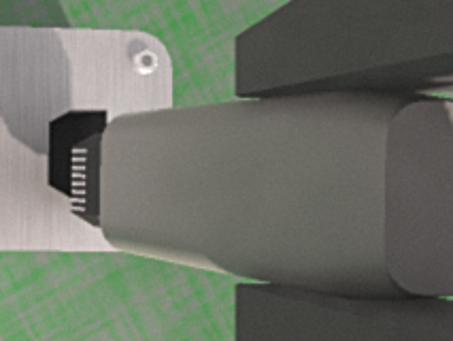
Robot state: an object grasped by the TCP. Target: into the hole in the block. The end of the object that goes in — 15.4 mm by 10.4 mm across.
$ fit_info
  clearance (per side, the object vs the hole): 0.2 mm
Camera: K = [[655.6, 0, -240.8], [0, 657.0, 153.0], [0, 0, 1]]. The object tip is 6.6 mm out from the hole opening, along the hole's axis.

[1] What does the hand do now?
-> Tilt the object's rear end 3 deg to the near side, pivoting on its tip. Shift the object 4.5 mm toward the top of the picture. Then guide it straight in.
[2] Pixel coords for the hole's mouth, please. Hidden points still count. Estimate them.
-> (77, 154)
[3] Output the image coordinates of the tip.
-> (100, 180)
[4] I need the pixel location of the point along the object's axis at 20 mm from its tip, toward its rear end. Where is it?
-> (193, 184)
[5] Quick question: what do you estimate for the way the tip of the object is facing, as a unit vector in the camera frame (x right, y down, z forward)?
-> [-0.12, 0.01, 0.99]
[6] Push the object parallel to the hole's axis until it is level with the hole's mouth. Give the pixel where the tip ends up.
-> (78, 179)
